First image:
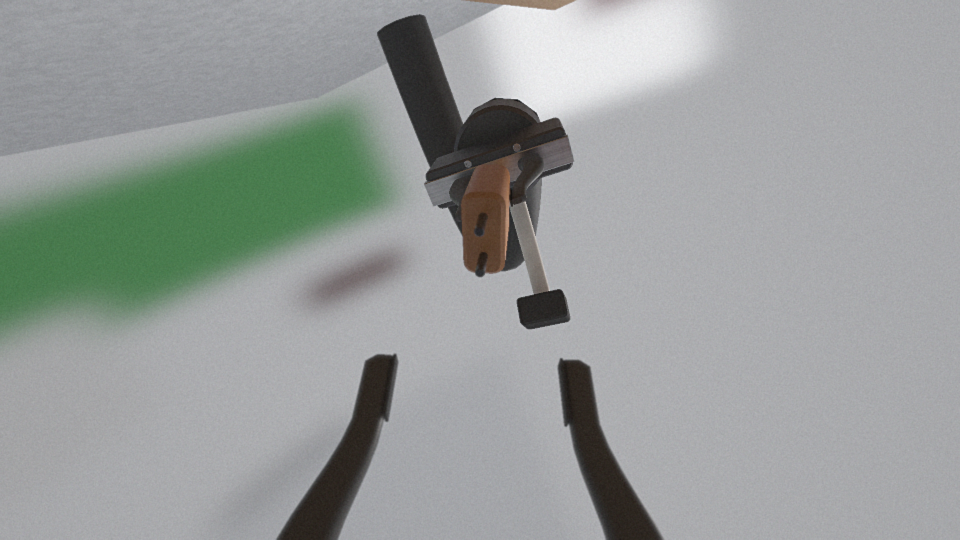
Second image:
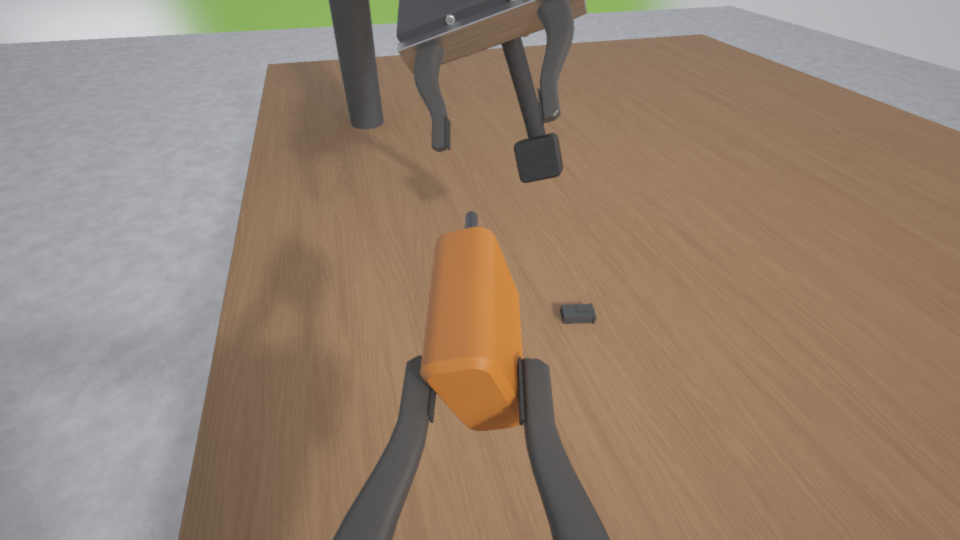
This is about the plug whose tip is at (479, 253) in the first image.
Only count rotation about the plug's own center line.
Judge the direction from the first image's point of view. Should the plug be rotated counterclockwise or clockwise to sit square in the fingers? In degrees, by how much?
counterclockwise, 19°

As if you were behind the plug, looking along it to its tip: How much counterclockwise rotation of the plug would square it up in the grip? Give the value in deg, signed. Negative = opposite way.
-19

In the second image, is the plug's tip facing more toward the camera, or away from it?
away

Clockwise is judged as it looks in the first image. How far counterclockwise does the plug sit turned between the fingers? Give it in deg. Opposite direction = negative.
-19
